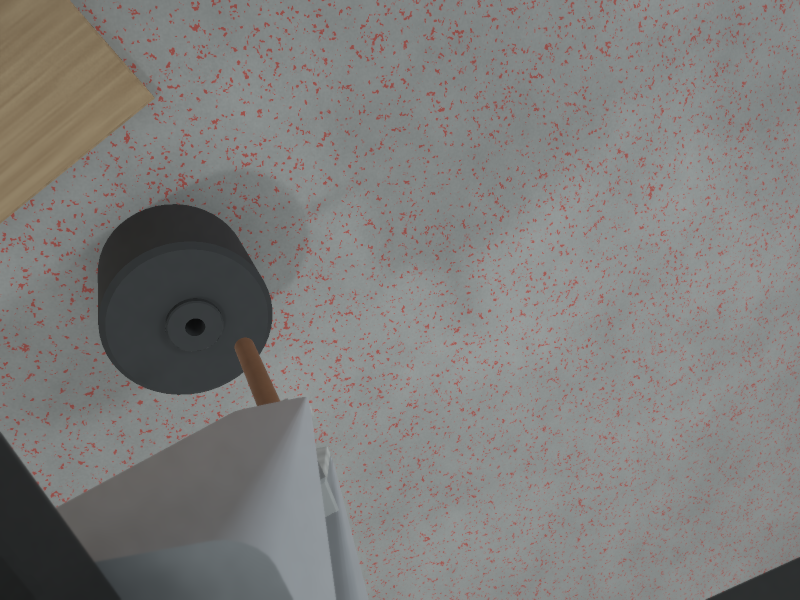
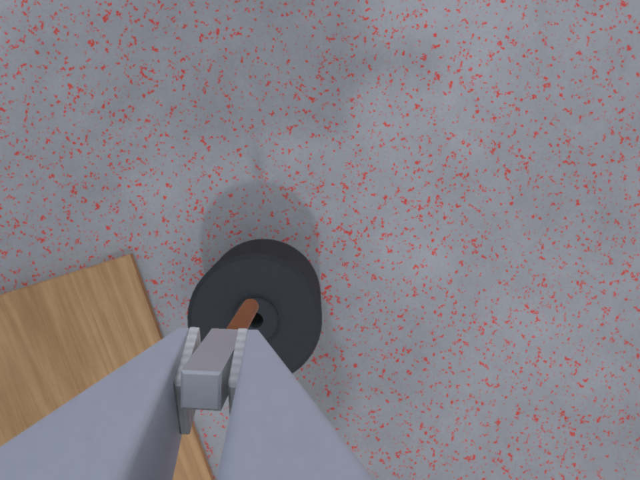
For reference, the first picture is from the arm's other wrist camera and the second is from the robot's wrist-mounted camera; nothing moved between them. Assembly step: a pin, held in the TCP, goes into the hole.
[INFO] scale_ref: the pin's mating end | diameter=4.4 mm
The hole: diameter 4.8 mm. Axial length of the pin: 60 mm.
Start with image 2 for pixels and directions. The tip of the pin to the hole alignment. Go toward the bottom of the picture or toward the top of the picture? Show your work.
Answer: Tip at (250, 306), hole at (255, 320)
Gap along the axis ≈ 18.8 mm
Pushed straight in, it lands at (256, 291)
Its miss has a component of 29.0 px toward the top of the picture
Scale that way ≈ 3.21 px/mm
Offset = 29.0 / 3.21 = 9.0 mm
Answer: Down
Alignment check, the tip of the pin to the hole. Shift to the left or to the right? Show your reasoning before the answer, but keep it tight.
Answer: Tip at (250, 306), hole at (255, 320)
Gap along the axis ≈ 18.8 mm
Pushed straight in, it lands at (256, 291)
Its miss has a component of 2.0 px to the right
Scale that way ≈ 3.29 px/mm
Offset = 2.0 / 3.29 = 0.6 mm
Answer: Left
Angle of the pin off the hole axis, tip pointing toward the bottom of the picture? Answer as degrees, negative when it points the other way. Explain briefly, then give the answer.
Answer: Tip at (250, 306)
50 mm back along its center line: (212, 371)
If it were straight, that would be at (222, 371)
The difference has a component of 0.2 px toward the top of the picture
At about 5.14 px/mm, that's 0.2 / 5.14 = 0.0 mm
Its rear end leans asin(0.0 / 50) = 0° that way
Answer: 0
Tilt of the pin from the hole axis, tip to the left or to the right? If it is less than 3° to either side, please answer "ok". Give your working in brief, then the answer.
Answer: Tip at (250, 306)
50 mm back along its center line: (212, 371)
If it were straight, that would be at (222, 371)
The difference has a component of 10.4 px to the left
At about 5.35 px/mm, that's 10.4 / 5.35 = 1.9 mm
Its rear end leans asin(1.9 / 50) = 2° that way, so its tip points to the right
Answer: ok
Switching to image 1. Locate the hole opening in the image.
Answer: (195, 327)
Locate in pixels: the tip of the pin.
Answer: (244, 346)
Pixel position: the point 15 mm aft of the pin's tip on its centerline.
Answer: (256, 375)
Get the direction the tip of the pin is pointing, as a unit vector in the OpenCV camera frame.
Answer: [-0.37, -0.35, 0.86]
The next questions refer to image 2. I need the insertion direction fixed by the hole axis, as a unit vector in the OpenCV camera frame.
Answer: [-0.01, -0.13, 0.99]
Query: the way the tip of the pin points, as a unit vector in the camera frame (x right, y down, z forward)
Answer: [0.03, -0.13, 0.99]
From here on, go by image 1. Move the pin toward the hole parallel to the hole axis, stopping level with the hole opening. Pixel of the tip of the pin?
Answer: (230, 313)
